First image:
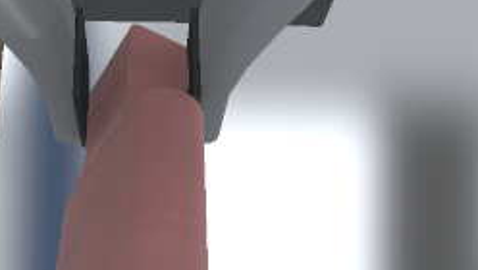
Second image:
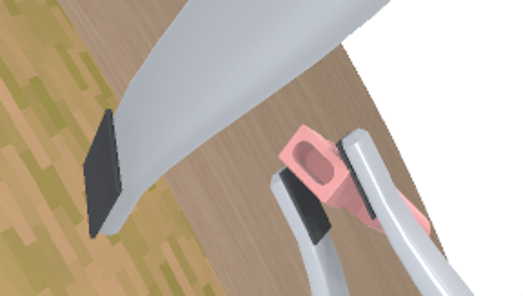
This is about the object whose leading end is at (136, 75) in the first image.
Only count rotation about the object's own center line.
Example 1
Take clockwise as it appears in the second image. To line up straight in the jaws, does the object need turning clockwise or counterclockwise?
Clockwise
